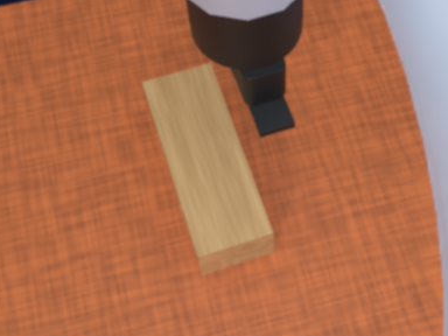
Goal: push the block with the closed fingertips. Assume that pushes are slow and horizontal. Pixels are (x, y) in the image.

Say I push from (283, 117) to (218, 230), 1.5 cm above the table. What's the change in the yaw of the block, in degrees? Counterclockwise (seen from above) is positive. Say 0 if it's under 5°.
-24
